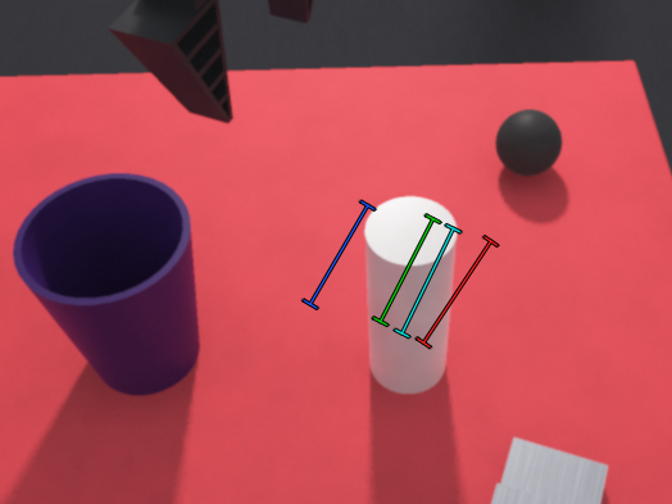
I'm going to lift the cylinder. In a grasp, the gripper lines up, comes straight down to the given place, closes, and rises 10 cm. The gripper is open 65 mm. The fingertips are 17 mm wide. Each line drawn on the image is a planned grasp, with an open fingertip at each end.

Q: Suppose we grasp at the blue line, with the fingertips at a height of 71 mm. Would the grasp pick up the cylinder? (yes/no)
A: no
